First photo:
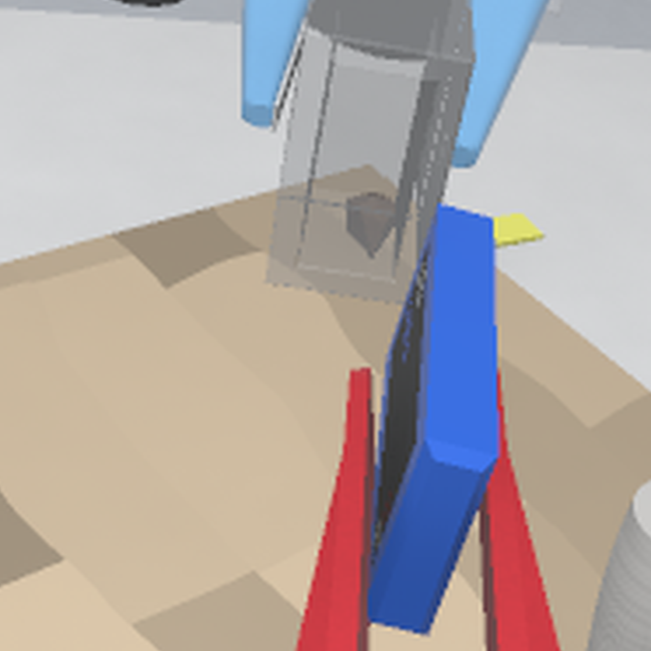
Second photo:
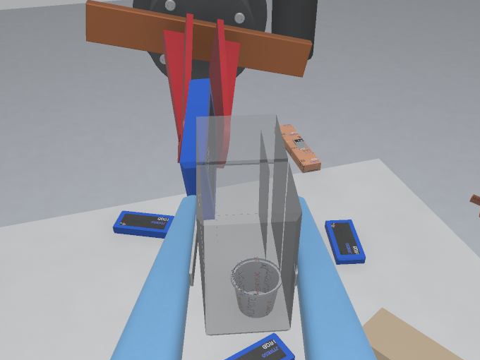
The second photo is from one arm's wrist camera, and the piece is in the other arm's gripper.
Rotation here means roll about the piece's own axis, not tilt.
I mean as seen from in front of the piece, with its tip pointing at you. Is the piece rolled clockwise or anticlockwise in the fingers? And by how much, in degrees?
Anticlockwise, 17°
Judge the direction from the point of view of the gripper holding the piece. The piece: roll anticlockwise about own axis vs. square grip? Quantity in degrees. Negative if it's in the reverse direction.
-17
